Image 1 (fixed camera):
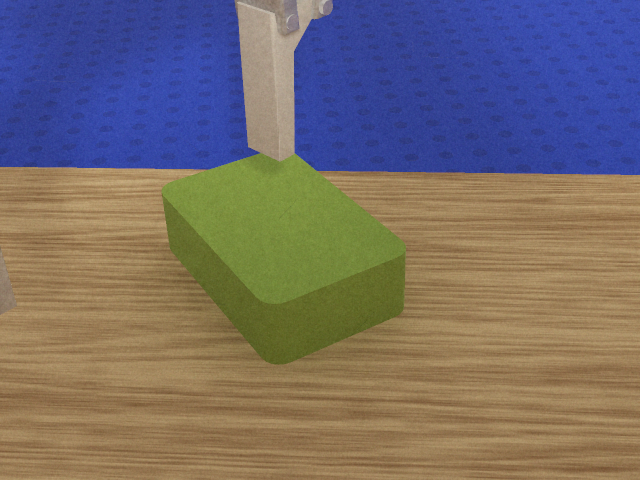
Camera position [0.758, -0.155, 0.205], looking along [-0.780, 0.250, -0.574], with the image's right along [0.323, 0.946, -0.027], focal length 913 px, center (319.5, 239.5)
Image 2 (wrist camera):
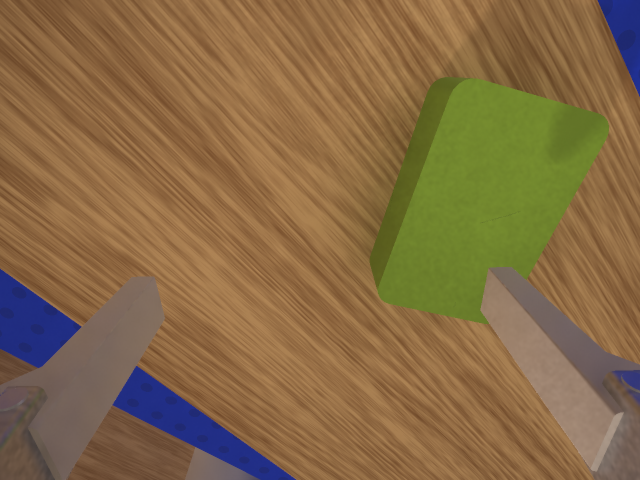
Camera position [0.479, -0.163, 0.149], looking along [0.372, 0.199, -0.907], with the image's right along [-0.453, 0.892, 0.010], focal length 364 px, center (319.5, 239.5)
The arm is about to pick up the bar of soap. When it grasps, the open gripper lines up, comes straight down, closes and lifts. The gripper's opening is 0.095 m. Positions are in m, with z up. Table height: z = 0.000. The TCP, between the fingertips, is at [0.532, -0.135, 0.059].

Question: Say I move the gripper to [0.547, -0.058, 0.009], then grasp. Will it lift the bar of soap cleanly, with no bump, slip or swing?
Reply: No

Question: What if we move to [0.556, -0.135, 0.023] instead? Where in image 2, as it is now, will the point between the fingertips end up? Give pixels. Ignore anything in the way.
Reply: [295, 289]
